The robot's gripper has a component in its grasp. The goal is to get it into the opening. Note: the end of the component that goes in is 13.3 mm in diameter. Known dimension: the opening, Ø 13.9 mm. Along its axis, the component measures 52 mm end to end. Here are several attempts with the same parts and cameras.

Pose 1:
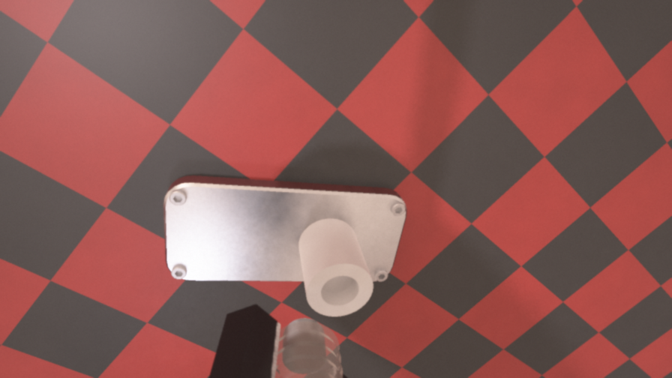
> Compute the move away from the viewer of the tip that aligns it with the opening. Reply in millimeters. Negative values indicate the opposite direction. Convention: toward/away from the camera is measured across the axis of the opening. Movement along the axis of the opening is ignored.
-0.8

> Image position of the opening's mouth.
(340, 291)

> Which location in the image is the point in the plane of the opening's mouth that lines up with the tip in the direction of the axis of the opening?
(299, 301)

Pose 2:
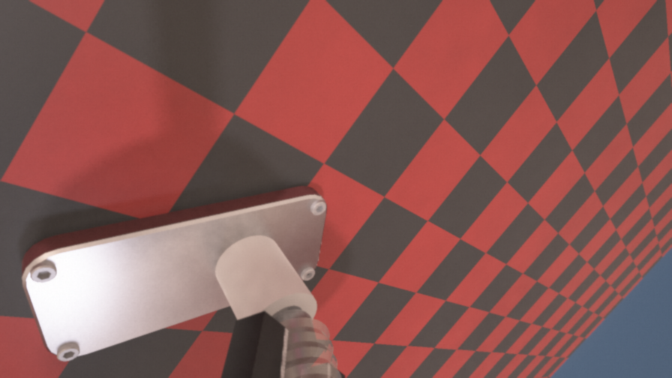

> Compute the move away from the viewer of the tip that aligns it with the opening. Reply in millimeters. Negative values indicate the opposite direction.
0.5

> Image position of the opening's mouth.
(283, 322)

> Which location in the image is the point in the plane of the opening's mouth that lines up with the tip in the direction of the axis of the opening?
(287, 318)

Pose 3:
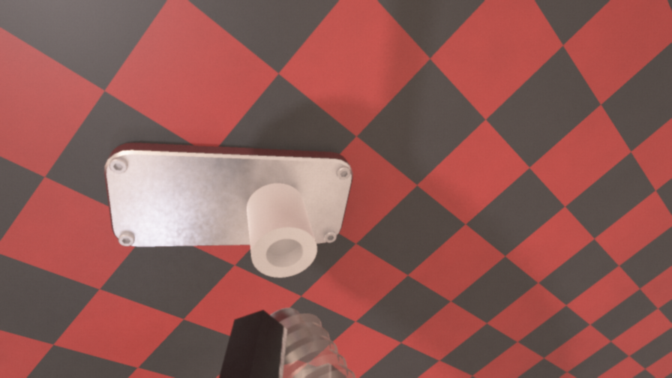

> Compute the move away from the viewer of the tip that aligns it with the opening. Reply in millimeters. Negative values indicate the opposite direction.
-0.6

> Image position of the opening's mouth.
(284, 253)

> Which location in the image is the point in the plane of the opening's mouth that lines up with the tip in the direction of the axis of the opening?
(269, 257)

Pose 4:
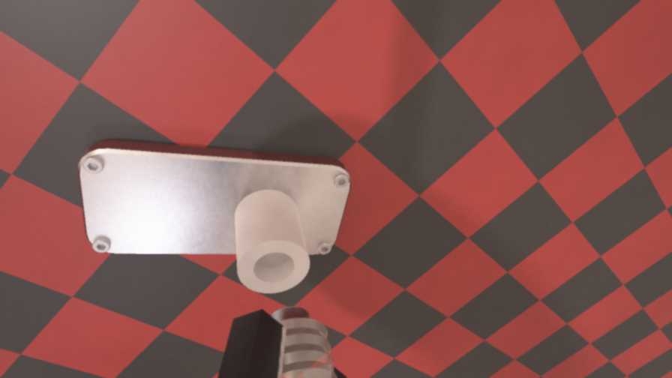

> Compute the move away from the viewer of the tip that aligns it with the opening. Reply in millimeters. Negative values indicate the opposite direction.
-5.3

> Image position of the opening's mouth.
(274, 267)

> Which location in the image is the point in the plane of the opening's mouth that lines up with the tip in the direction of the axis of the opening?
(282, 277)

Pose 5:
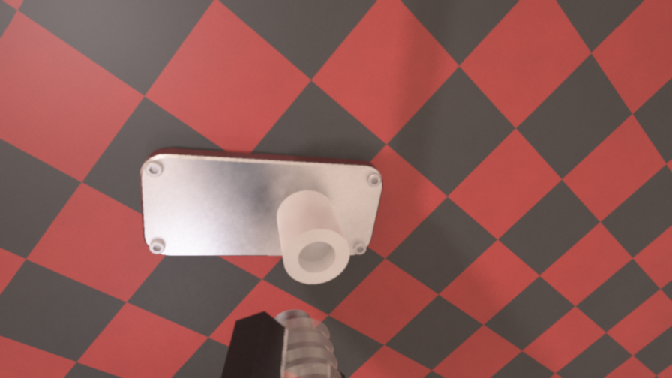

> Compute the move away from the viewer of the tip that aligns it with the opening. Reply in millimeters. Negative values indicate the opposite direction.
-4.7

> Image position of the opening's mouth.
(317, 257)

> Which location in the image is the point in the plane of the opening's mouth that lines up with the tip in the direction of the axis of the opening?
(283, 275)

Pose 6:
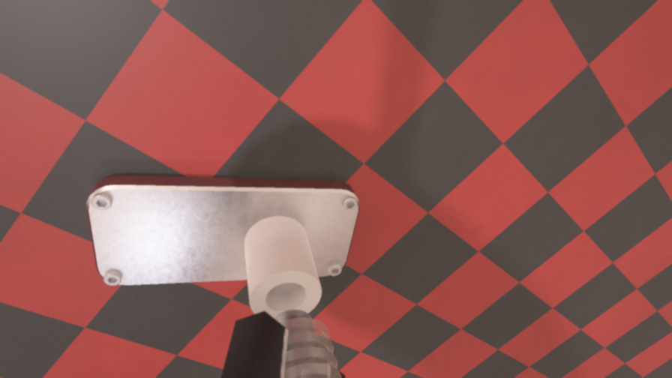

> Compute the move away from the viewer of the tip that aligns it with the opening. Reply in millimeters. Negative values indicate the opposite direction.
0.0

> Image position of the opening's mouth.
(286, 297)

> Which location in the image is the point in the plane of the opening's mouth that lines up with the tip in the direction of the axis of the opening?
(286, 297)

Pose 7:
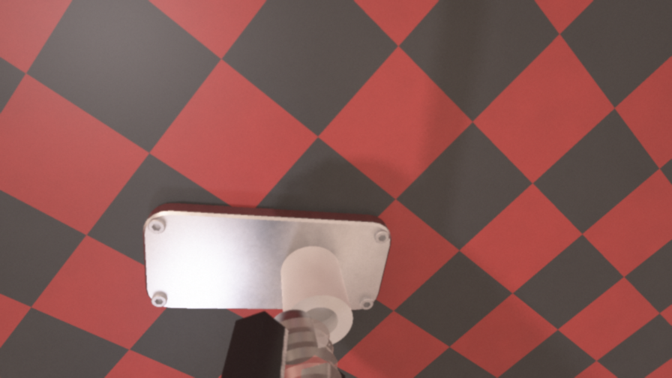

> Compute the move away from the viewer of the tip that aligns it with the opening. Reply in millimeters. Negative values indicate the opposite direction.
11.2

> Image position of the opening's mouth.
(318, 322)

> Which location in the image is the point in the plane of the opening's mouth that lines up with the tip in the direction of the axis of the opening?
(289, 302)

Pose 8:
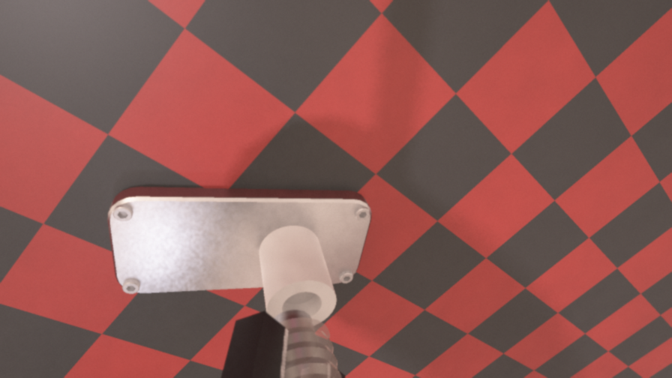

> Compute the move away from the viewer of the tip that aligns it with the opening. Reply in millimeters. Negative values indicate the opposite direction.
5.8

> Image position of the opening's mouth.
(302, 306)

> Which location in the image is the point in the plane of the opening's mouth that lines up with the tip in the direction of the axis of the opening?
(286, 298)
